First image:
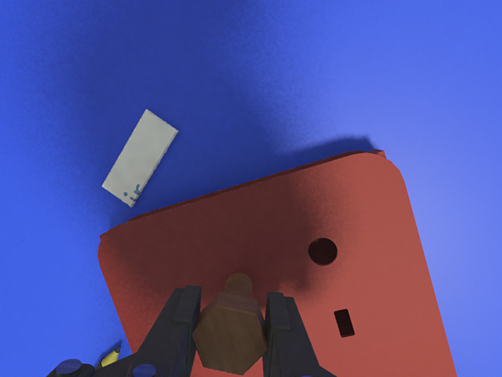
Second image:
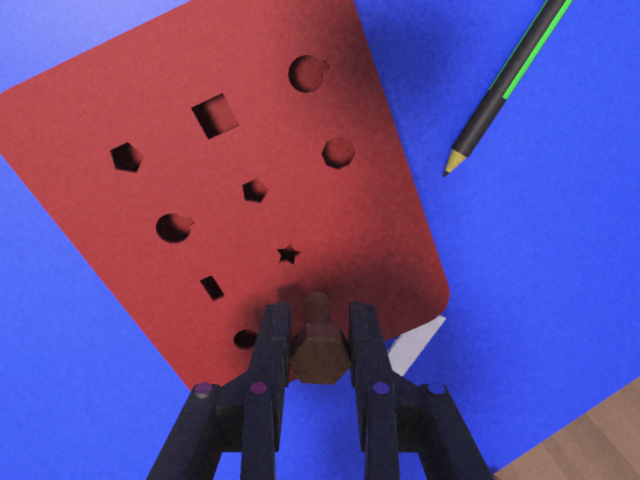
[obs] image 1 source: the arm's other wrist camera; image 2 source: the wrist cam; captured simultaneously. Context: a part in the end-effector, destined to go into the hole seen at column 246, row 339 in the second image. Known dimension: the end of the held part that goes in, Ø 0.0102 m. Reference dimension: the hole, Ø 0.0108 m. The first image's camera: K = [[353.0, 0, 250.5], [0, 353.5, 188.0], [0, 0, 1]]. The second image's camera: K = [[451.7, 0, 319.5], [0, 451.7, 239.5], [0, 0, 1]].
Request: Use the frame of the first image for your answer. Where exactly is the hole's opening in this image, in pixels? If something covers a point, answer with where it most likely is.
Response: (322, 251)
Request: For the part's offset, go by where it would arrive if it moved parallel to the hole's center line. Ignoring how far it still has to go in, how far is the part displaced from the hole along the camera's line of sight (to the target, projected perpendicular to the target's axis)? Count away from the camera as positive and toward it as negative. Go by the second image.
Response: -15 mm
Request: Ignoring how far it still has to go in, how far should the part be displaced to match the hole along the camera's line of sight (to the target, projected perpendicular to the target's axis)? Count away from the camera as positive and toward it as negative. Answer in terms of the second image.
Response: +15 mm
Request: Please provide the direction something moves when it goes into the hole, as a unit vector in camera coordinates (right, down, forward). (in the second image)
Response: [-0.15, -0.44, 0.88]
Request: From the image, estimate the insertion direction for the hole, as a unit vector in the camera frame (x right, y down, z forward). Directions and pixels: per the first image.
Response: [0.14, -0.15, 0.98]
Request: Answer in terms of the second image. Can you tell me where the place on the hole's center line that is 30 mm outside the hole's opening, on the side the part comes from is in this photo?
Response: (246, 392)
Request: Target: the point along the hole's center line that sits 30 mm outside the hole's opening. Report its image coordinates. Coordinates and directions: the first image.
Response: (328, 286)
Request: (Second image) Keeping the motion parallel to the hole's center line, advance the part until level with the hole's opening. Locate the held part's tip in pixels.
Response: (315, 300)
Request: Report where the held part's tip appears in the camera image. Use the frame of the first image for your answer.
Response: (239, 284)
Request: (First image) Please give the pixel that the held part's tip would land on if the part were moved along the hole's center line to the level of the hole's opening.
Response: (239, 283)
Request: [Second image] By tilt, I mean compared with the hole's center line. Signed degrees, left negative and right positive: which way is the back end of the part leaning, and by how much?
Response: -6°
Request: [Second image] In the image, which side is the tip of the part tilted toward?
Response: Right
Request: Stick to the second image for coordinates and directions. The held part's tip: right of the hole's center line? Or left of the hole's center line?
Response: Right
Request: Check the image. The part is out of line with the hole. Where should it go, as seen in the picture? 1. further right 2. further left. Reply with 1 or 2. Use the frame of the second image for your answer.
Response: 2
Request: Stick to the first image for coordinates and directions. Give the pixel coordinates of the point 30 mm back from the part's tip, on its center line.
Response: (231, 327)
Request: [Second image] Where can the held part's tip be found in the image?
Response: (316, 301)
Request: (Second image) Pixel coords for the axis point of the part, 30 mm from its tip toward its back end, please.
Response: (319, 348)
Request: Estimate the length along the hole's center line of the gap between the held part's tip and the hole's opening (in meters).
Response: 0.001 m
